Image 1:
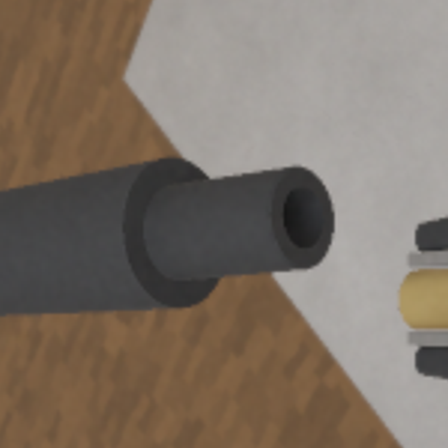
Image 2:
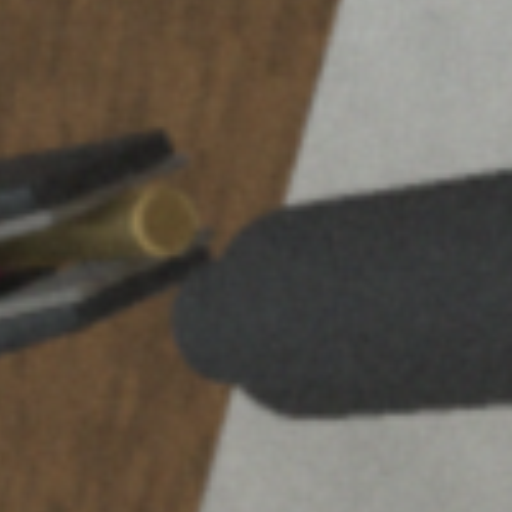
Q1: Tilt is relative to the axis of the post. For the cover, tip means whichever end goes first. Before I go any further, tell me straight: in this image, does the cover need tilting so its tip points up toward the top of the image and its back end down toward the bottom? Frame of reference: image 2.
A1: Yes

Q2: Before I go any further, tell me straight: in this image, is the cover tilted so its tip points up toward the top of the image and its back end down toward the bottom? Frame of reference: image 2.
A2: No

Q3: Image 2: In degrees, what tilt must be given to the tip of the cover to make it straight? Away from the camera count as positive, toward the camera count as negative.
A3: -3°

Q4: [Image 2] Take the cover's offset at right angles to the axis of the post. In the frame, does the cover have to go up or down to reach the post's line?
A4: It has to go up in the frame.

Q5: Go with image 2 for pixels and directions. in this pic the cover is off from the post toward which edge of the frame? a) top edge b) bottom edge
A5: b

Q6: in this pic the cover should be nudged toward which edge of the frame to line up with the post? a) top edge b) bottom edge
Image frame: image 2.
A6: a
